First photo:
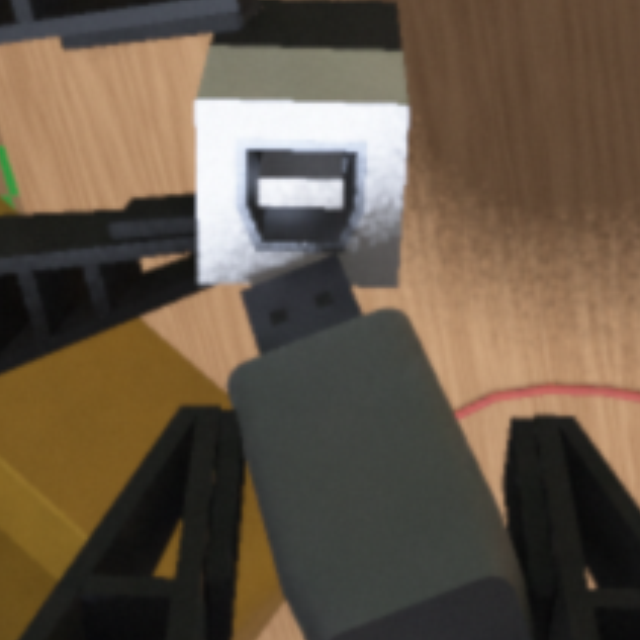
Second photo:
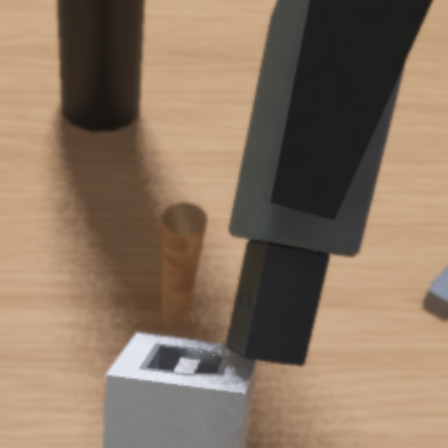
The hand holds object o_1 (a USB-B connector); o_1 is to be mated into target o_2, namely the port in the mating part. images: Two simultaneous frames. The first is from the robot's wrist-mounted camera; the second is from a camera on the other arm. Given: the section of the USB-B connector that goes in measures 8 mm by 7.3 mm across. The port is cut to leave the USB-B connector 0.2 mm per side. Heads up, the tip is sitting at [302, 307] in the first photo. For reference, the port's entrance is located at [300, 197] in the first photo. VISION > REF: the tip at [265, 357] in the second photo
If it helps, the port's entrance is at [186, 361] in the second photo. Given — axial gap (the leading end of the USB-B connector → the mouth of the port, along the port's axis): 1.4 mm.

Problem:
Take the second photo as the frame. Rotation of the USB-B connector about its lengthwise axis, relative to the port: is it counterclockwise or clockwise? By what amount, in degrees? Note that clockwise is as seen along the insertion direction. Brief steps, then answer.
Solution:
Across its tip, its midline runs from [234, 352] to [296, 362]
Matched to the port, that would run from [232, 351] to [297, 364]
So it's rolled about 20° counterclockwise
Final answer: Counterclockwise, 20°
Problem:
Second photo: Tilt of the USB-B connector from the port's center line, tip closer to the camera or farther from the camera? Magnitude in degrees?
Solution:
Closer, 12°
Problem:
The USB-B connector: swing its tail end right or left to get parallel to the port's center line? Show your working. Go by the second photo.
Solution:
Tip at [265, 357]
10 mm back along its center line: [285, 265]
If it were straight, that would be at [278, 266]
The difference has a component of 8.3 px right
At about 9.47 px/mm, that's 8.3 / 9.47 = 0.9 mm
Its tail end leans asin(0.9 / 10) = 5° that way, so its tip points left
Final answer: Left
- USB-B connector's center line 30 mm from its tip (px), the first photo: [392, 552]
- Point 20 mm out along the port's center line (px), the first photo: [293, 317]
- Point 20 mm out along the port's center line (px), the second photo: [204, 172]
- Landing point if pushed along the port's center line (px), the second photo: [263, 370]
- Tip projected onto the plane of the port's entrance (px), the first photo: [302, 299]
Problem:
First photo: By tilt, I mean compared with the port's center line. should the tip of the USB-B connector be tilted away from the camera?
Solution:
yes
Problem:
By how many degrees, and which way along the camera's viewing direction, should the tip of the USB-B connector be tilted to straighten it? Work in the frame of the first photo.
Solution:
4° away from the camera
